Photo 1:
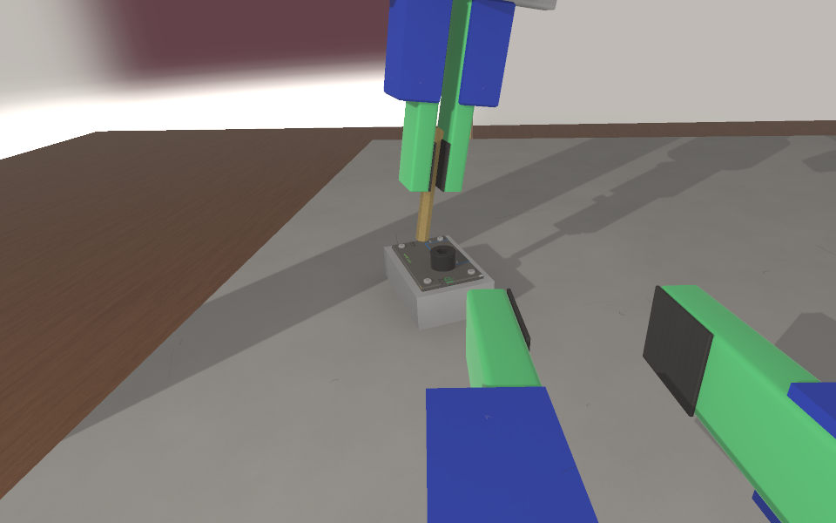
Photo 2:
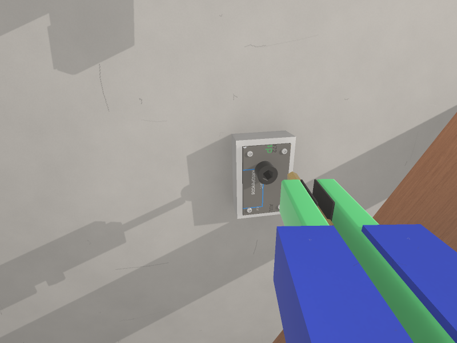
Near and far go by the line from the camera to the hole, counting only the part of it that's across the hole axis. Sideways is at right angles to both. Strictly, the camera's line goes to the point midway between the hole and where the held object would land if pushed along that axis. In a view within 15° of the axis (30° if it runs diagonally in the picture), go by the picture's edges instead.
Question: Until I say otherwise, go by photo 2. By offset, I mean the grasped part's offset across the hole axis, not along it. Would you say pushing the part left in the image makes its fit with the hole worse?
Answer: No
